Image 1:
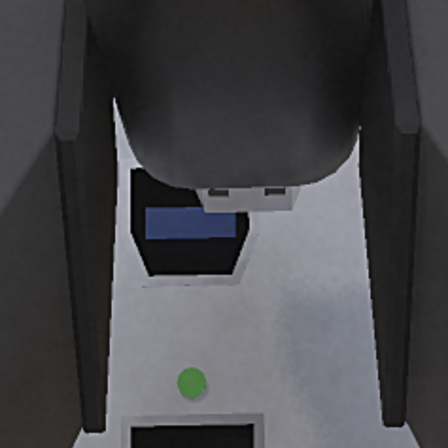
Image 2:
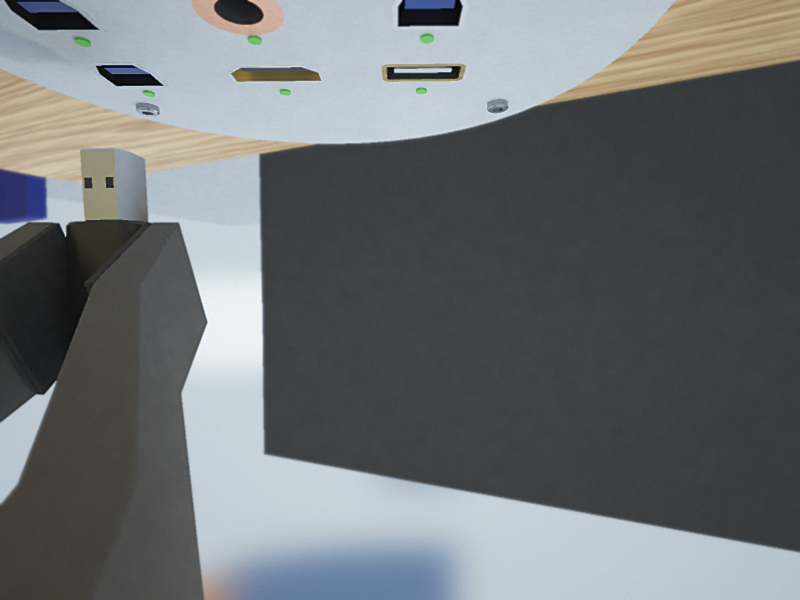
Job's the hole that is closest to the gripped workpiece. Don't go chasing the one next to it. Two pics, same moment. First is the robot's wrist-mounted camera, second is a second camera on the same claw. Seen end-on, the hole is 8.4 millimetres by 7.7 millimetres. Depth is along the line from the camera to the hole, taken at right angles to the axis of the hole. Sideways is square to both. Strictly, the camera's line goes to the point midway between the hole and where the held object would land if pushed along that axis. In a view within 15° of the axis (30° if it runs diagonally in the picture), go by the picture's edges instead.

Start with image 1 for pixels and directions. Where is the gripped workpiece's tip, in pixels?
(247, 157)
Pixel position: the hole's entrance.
(189, 220)
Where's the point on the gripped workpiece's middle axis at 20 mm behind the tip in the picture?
(238, 68)
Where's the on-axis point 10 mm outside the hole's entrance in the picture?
(184, 193)
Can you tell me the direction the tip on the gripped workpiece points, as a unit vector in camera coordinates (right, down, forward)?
[0.04, 0.41, 0.91]
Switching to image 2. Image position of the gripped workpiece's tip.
(110, 153)
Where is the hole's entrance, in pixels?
(127, 75)
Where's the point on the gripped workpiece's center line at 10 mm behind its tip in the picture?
(113, 211)
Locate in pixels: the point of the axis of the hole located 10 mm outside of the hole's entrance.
(128, 135)
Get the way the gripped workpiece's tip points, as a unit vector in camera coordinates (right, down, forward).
[-0.02, -1.00, -0.06]
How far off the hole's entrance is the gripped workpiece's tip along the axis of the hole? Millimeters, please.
12.3 mm
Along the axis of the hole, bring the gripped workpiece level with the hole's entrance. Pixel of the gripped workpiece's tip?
(108, 80)
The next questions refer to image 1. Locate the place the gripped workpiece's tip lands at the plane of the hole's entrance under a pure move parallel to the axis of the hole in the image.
(249, 193)
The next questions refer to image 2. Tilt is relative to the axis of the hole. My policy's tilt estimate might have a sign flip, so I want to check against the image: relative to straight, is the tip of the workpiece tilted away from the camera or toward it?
The tip is tilted toward the camera.
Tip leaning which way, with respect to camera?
Toward the camera.
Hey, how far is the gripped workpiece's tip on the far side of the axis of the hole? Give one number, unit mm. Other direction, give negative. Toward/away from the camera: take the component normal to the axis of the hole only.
3.7
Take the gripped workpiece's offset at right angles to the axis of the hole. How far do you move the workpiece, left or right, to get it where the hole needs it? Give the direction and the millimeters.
2.8 mm right
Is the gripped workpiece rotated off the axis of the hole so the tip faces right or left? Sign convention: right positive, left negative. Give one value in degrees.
-2
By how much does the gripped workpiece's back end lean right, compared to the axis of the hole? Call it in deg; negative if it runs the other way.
2
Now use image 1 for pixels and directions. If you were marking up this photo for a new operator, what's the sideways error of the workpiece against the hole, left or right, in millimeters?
Right, 4.2 mm
